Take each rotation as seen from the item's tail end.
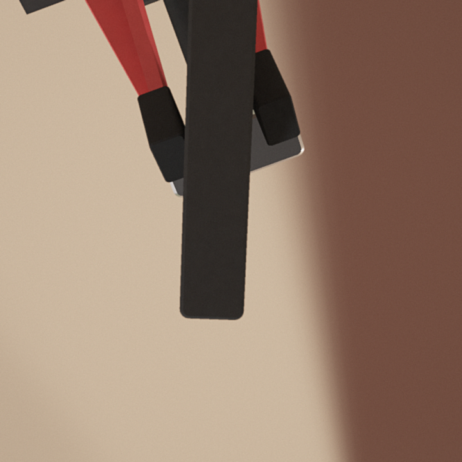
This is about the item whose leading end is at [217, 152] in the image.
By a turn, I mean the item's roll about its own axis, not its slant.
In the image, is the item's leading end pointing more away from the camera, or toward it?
Toward
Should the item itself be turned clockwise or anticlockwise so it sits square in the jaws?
Clockwise
